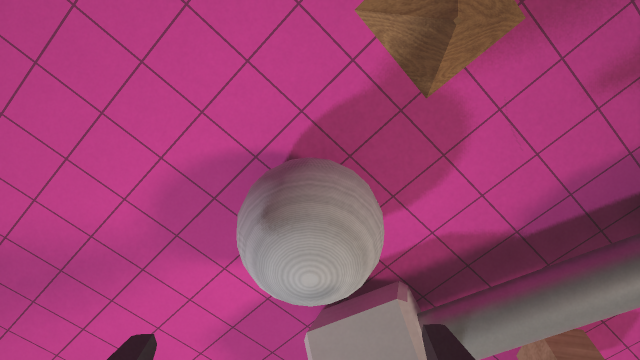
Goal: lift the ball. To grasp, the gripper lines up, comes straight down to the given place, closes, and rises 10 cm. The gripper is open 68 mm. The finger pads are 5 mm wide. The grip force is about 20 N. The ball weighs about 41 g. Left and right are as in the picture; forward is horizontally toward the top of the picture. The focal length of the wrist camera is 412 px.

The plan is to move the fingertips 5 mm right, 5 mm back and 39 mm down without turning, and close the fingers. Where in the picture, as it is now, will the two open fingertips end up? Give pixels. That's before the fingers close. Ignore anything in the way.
[212, 258] and [409, 251]

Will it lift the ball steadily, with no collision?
Yes.

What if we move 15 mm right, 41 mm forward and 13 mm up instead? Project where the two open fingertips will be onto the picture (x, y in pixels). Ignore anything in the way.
[172, 234] and [549, 220]

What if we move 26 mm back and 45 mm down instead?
[208, 291] and [387, 285]

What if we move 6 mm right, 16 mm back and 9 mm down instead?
[195, 354] and [428, 346]
